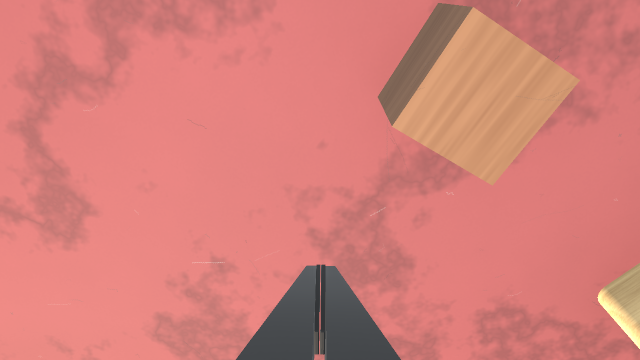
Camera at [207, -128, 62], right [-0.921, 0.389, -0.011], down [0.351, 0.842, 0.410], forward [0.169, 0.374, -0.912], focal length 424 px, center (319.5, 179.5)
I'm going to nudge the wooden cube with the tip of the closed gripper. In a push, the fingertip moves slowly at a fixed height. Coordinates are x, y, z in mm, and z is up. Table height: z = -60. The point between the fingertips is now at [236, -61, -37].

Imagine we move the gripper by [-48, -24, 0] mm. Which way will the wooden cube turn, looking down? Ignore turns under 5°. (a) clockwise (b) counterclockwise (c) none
b

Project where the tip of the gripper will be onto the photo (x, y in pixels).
[463, 138]
